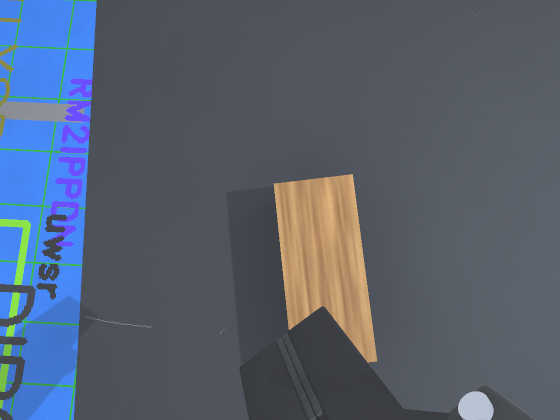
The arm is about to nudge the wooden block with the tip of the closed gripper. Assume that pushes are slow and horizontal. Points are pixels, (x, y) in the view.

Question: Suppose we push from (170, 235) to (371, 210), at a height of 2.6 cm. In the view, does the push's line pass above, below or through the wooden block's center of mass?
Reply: Above it

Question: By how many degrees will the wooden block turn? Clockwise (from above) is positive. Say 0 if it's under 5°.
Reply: 59
